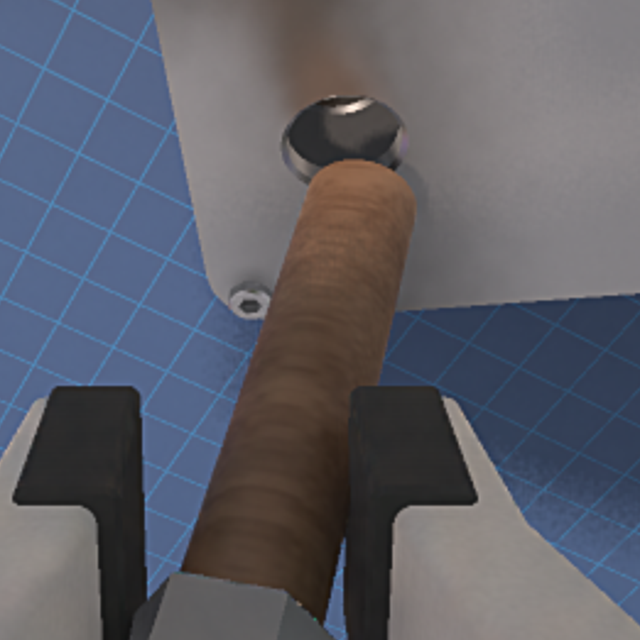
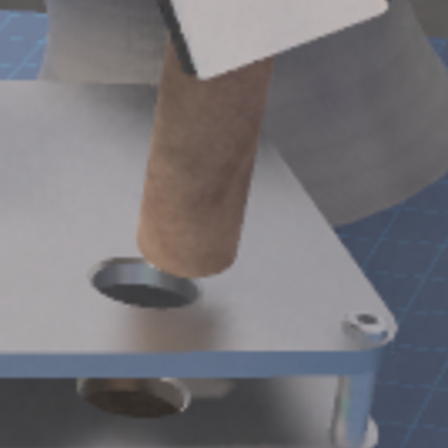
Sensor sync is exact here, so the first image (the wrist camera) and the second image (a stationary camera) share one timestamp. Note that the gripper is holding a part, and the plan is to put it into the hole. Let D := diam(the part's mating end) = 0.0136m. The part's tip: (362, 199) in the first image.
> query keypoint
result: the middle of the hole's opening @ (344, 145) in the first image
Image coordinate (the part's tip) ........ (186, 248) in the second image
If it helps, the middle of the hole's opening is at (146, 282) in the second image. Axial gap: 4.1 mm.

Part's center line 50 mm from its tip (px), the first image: (264, 548)
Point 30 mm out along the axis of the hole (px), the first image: (363, 331)
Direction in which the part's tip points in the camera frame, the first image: [0.25, -0.67, 0.70]
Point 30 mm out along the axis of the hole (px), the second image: (171, 64)
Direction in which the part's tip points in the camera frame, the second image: [-0.19, 0.63, 0.75]
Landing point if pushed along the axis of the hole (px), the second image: (182, 276)
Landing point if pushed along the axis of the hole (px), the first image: (360, 177)

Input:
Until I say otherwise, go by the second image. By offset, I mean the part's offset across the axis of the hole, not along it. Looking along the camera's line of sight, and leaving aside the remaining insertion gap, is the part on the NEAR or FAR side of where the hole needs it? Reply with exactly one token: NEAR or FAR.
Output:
FAR

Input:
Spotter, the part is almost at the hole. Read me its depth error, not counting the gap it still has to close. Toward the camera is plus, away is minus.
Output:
-3.3 mm

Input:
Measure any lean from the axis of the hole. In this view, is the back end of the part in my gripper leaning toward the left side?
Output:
No

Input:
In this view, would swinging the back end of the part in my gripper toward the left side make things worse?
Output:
No

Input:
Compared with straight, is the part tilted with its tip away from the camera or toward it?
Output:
It's tilted with its tip away from the camera.

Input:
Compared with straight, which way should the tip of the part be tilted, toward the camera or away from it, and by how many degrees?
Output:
Toward the camera, 15°

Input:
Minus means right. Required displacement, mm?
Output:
4.7 mm

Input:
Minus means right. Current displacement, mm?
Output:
-4.7 mm

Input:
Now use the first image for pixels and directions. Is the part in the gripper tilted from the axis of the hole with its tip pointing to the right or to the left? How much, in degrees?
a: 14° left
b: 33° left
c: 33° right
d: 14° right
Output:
d

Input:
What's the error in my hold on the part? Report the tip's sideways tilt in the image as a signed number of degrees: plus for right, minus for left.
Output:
14°
